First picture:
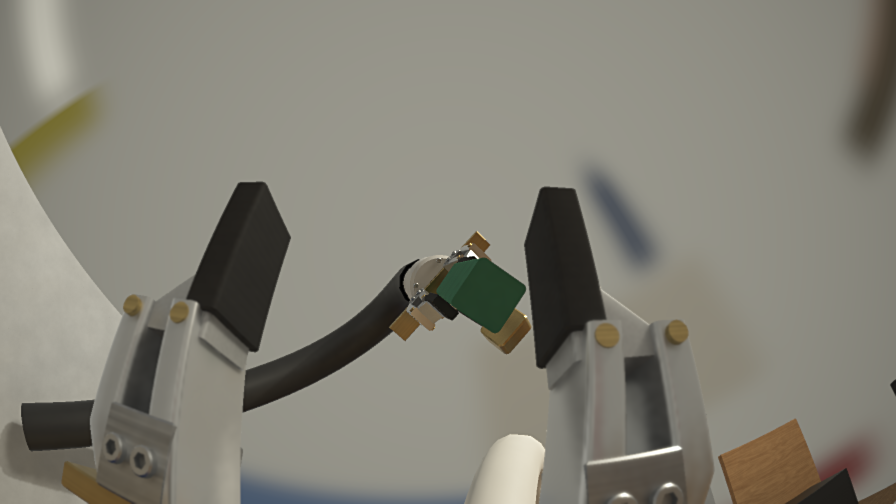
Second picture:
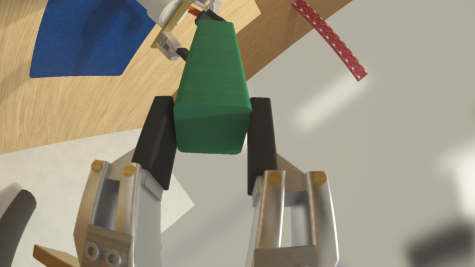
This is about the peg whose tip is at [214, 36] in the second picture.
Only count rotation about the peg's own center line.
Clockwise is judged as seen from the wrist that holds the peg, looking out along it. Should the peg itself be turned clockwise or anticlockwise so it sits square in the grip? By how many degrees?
8° anticlockwise
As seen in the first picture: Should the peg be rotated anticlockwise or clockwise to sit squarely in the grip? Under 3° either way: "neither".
clockwise
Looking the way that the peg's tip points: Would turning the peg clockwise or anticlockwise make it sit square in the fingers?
anticlockwise
